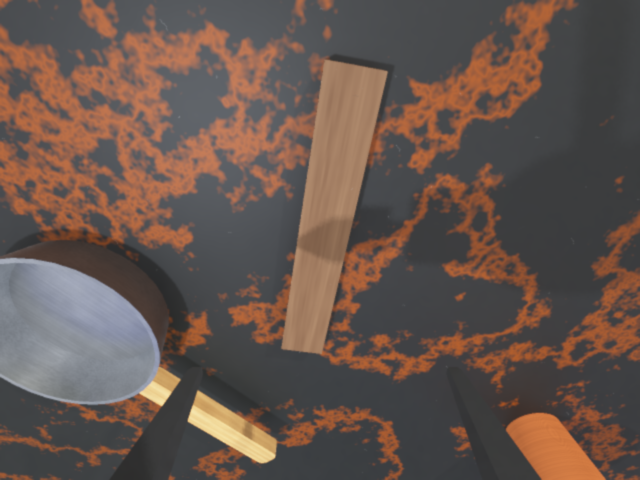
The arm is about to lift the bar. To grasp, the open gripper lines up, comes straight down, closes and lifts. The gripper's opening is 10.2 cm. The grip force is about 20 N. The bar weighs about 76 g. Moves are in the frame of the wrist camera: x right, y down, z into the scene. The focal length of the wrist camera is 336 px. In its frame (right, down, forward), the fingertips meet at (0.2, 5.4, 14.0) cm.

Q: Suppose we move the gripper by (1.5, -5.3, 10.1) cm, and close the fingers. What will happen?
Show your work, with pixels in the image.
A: Open fingertips: (272, 241) and (414, 241)
Their height above the table: 0.8 cm
Way in: clear.
The fingers overlap it by 0.8 cm from their tips.
Width at the pads: 3.5 cm
Once gripped, the pads press on it about 5° from head-on.
Weight: about 76 g
Center of mass: (322, 234), 0.6 cm horizontally from the middle of where it's gripped
The pads can hold that.
Answer: It's held firmly, and lifts cleanly.

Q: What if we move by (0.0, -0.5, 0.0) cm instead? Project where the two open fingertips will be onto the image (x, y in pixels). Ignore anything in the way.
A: (202, 357) and (446, 357)

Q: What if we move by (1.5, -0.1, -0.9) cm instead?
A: (233, 377) and (495, 377)
